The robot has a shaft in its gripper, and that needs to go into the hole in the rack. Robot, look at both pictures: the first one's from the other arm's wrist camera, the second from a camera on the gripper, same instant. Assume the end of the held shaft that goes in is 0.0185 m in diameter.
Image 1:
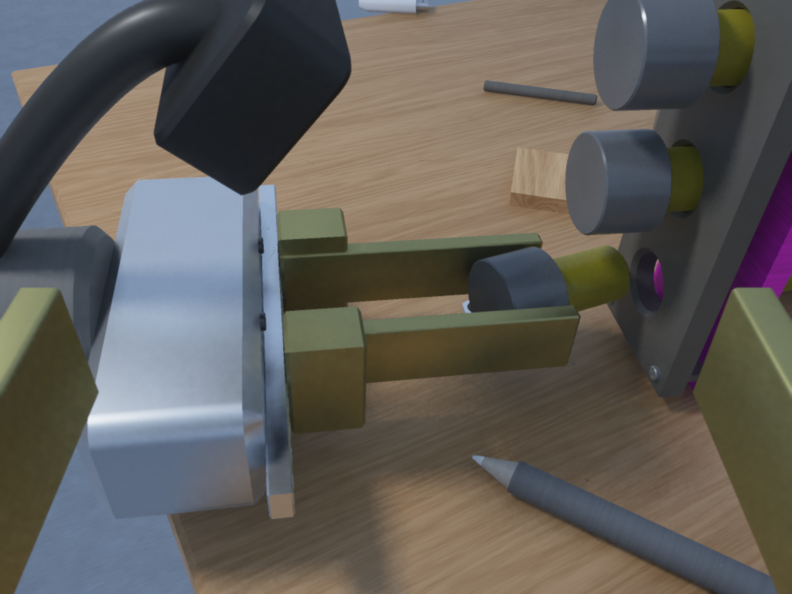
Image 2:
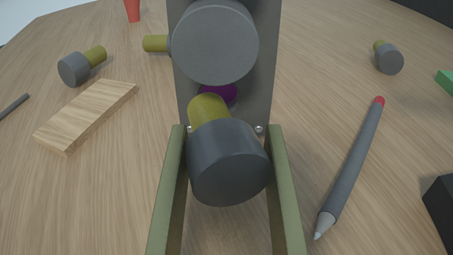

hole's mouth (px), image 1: (645, 282)
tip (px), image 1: (614, 271)
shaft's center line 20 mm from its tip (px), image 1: (563, 285)
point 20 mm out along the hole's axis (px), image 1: (587, 286)
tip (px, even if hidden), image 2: (205, 107)
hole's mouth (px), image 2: (219, 97)
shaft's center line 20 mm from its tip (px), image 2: (215, 133)
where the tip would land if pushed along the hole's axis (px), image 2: (206, 97)
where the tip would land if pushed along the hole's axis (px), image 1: (638, 270)
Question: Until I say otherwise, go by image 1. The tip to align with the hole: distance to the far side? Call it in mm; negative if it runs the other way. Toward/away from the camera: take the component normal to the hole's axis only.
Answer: -4.6
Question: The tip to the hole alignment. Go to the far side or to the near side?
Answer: near side
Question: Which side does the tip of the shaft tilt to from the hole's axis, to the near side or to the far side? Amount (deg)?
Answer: 12° to the far side
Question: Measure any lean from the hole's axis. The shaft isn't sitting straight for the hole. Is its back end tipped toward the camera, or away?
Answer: Toward
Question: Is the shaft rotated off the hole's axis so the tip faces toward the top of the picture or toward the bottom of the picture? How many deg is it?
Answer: 10° up
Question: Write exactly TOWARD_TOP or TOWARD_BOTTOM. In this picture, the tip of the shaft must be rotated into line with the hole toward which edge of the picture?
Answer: TOWARD_BOTTOM
